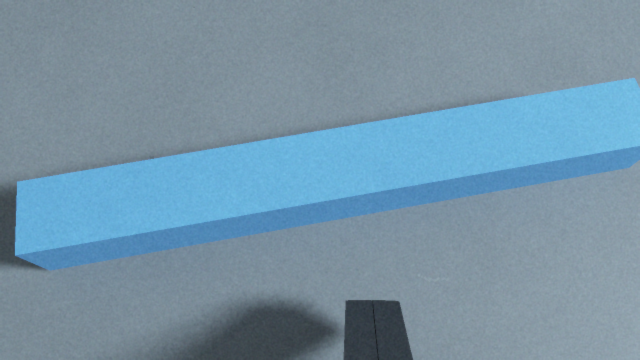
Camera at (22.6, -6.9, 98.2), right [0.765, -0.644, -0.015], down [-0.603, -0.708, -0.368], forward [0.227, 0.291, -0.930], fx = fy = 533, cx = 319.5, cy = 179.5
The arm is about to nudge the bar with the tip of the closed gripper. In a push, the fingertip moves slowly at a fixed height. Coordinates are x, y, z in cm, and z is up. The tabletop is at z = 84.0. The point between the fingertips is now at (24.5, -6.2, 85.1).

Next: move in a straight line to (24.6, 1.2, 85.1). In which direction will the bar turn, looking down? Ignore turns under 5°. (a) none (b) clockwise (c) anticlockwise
b
